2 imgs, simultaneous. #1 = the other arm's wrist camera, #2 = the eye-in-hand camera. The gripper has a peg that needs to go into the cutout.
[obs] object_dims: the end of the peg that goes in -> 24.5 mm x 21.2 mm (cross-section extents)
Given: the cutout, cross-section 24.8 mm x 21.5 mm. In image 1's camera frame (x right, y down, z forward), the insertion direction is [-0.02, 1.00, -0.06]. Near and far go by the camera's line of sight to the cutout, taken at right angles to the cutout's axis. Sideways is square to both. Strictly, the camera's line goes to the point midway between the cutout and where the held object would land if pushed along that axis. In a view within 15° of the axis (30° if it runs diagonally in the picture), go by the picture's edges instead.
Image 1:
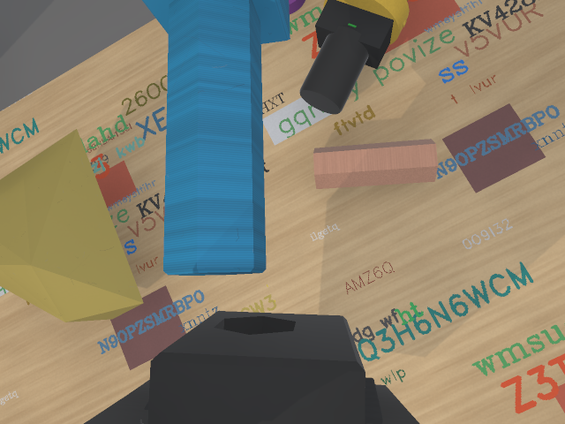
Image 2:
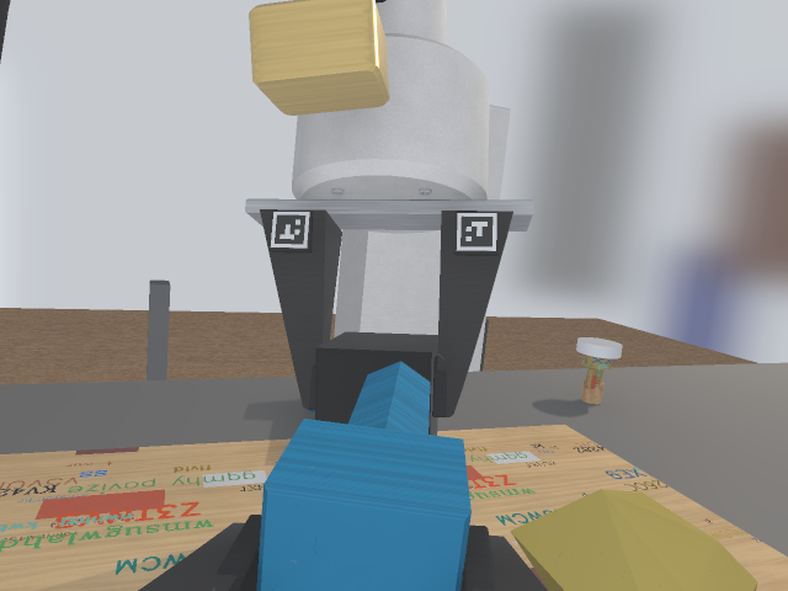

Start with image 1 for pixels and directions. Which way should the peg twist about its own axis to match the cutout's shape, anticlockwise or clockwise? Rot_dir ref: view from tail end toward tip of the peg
Anticlockwise
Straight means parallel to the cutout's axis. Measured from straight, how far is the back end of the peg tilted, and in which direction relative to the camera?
7°, away from the camera
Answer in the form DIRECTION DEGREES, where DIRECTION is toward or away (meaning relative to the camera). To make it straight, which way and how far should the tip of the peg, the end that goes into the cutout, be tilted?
away 7
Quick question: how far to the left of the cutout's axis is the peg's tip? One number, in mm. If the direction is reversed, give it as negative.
10.5
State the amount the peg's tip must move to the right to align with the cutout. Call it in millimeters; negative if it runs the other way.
10.5
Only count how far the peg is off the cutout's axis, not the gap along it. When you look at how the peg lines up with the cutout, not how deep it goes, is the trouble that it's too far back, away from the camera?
No
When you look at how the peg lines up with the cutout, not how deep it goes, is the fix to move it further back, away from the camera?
Yes
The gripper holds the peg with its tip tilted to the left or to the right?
The tip is tilted to the right.
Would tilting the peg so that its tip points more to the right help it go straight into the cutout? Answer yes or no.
no
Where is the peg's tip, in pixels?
[216, 273]
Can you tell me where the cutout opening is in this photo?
[256, 324]
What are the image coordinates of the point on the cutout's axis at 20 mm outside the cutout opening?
[258, 253]
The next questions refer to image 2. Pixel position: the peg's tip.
[397, 394]
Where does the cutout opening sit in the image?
[383, 437]
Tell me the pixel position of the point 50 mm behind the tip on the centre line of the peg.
[383, 461]
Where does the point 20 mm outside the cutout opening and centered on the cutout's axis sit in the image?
[374, 455]
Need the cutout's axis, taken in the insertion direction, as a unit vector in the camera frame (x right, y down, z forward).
[0.14, -0.06, 0.99]
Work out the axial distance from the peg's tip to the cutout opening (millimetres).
15.6 mm
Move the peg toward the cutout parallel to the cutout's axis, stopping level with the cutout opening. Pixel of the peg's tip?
[402, 384]
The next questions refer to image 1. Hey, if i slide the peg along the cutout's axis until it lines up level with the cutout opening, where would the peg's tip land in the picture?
[214, 341]
